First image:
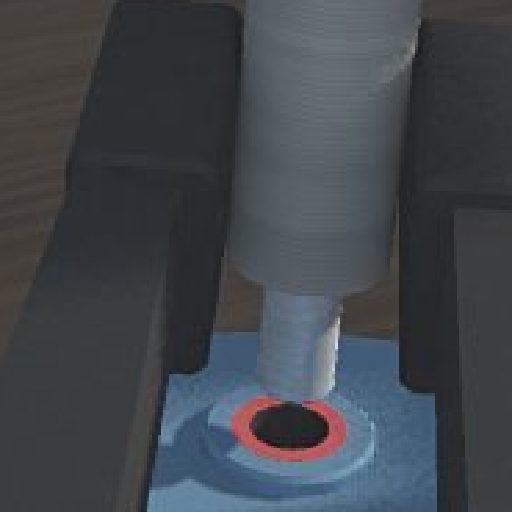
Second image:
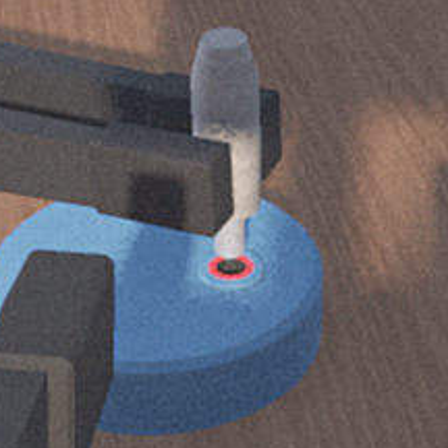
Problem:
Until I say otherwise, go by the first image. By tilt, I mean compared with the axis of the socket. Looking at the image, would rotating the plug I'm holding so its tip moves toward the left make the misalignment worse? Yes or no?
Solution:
Yes
